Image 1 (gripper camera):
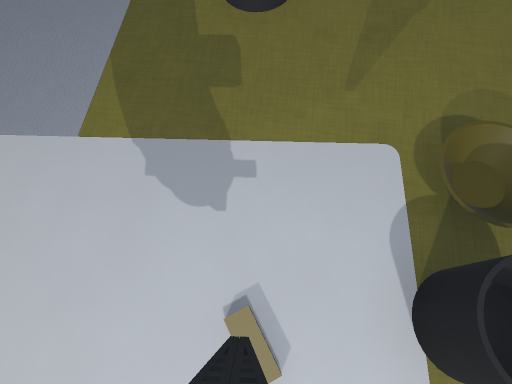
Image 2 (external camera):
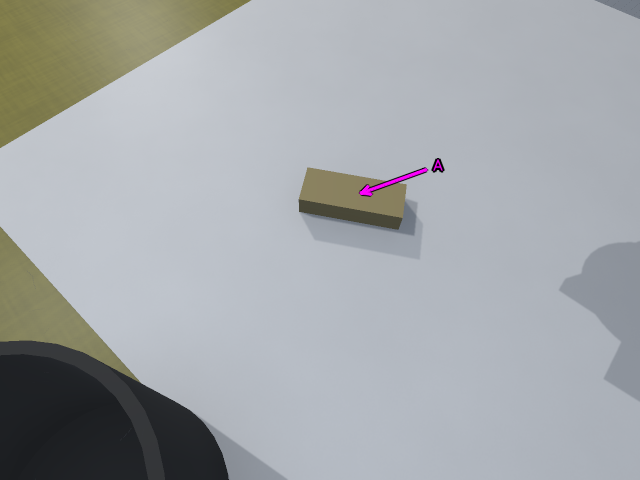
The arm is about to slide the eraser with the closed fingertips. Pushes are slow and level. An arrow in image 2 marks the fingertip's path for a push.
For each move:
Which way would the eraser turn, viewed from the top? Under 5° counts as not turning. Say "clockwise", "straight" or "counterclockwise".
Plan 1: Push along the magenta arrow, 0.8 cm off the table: clockwise
